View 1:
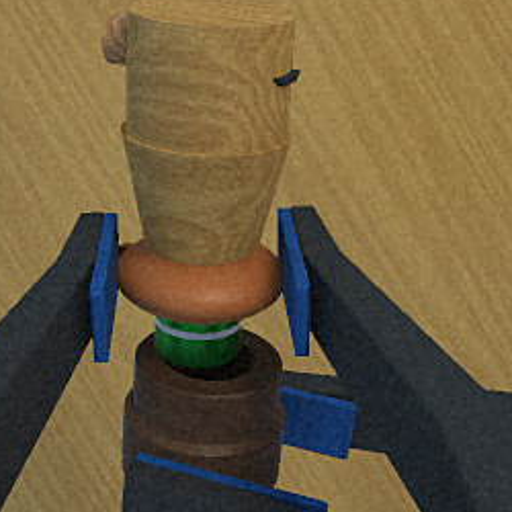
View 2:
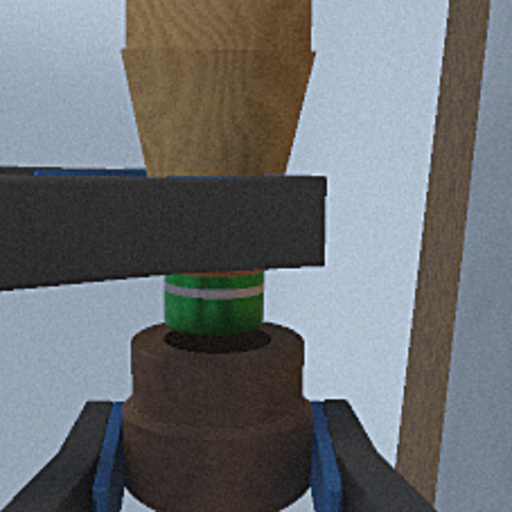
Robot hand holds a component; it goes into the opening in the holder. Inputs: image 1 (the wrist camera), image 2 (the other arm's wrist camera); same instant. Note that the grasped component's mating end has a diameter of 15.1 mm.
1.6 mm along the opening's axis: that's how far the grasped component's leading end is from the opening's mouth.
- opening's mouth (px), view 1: (209, 356)
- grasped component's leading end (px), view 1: (197, 347)
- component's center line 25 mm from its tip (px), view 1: (202, 214)
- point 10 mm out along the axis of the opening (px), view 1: (213, 305)
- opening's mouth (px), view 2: (217, 338)
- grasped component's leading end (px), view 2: (213, 324)
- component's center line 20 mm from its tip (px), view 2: (215, 190)
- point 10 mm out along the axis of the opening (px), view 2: (217, 272)
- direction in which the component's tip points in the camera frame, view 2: [-0.02, 0.96, 0.30]
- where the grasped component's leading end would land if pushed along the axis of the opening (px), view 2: (213, 334)
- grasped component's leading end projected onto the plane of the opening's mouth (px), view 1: (196, 355)
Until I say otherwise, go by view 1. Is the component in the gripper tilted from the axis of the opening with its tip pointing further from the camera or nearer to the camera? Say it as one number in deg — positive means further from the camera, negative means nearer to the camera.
-1
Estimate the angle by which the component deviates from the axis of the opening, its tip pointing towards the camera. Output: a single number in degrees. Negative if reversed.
1
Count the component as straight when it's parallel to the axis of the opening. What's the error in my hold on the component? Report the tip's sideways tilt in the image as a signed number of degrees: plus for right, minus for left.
2°
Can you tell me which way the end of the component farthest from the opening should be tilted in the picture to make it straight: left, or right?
Right
